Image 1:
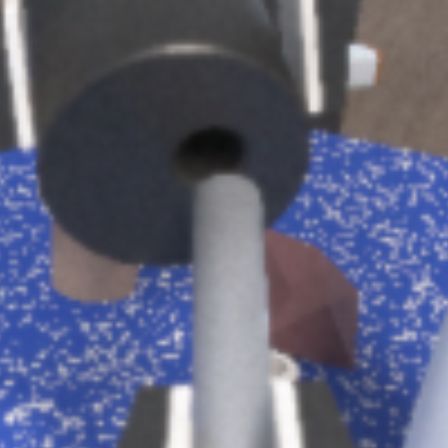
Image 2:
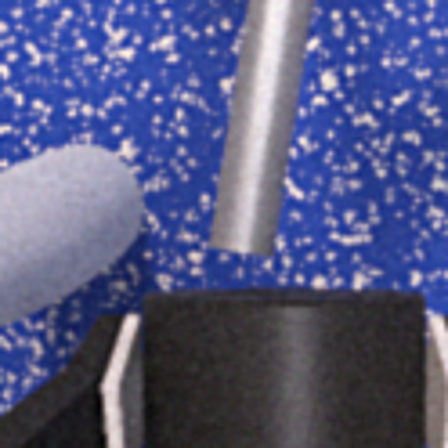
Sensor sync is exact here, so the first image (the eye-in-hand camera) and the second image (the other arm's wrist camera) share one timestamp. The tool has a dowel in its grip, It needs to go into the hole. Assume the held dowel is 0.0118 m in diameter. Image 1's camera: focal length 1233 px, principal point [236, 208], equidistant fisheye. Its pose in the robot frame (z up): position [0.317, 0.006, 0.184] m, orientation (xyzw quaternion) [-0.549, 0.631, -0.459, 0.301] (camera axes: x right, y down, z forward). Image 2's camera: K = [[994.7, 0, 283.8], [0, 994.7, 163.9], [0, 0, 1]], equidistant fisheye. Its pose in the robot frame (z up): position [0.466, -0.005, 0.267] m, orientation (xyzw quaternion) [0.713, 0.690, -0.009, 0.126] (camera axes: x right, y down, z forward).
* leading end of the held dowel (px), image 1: [227, 200]
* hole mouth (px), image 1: [211, 159]
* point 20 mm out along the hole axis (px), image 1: [231, 232]
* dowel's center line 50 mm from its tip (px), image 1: [233, 413]
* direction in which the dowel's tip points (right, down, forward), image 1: [-0.02, -0.62, 0.78]
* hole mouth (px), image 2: [248, 293]
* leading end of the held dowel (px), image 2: [241, 251]
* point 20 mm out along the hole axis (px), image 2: [248, 179]
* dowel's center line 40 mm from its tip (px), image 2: [276, 33]
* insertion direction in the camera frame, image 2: [0.00, 1.00, -0.09]
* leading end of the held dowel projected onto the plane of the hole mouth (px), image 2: [241, 292]
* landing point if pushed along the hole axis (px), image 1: [220, 175]
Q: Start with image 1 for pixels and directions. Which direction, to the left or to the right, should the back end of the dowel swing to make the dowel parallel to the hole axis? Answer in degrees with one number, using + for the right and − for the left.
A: 8.5
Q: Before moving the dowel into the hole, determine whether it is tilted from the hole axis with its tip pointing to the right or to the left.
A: right
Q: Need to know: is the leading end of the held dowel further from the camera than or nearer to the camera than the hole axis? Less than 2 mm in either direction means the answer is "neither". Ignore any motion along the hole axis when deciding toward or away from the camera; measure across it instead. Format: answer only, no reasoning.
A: further
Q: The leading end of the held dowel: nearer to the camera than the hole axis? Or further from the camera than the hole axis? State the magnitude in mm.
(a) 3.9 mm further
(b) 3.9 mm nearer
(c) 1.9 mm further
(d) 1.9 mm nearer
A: a
